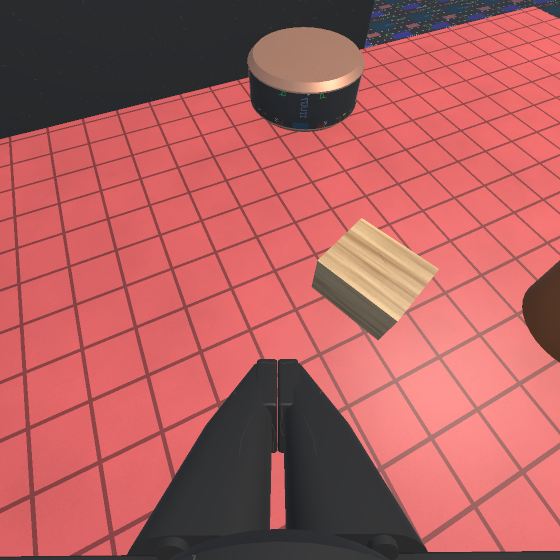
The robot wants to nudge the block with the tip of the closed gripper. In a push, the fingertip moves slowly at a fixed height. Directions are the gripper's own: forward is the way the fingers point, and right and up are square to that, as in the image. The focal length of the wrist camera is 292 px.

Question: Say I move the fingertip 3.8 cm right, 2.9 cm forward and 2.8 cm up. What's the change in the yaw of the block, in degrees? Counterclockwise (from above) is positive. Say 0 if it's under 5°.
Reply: 0
